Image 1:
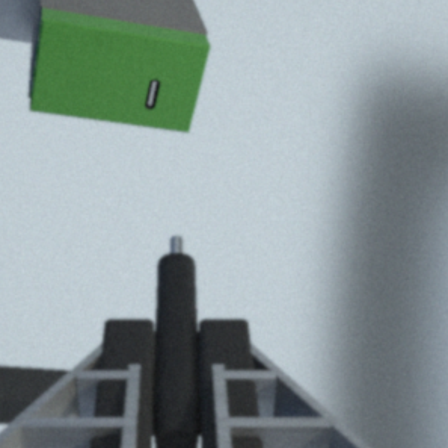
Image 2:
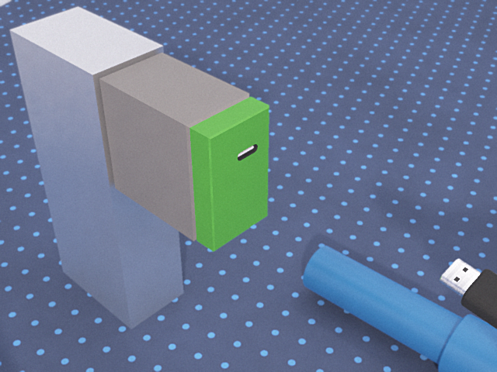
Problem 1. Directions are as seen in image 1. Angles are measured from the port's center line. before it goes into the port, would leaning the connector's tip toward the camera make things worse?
no
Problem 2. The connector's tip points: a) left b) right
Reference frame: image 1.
b
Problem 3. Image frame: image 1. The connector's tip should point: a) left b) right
a
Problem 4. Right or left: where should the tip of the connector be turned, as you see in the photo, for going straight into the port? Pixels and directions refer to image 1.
left
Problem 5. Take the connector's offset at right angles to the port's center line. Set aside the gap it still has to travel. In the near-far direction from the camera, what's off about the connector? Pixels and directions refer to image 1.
It's too near the camera.
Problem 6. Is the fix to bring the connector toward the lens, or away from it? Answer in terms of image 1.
Away from the lens, 1.2 mm.
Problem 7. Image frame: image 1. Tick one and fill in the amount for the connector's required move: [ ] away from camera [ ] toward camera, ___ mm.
Away from camera, 1.2 mm
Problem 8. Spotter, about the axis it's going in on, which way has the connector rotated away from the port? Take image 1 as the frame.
Counterclockwise
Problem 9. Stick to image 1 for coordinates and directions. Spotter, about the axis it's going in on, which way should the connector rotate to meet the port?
Clockwise
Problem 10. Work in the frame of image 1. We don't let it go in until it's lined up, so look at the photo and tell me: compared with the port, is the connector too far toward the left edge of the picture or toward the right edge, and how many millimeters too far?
Toward the left edge, 2.4 mm
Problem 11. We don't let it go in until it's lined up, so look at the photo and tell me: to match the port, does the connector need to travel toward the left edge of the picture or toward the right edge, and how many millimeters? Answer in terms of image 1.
Toward the right edge, 2.4 mm
